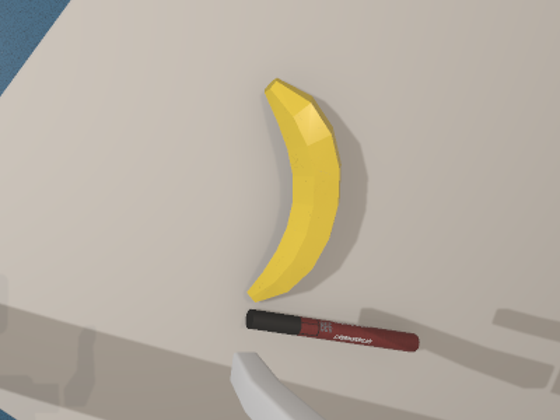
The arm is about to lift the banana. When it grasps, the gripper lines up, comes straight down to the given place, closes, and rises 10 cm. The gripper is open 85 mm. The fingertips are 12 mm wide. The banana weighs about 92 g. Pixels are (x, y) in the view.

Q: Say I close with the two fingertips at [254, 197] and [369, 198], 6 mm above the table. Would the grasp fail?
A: No.
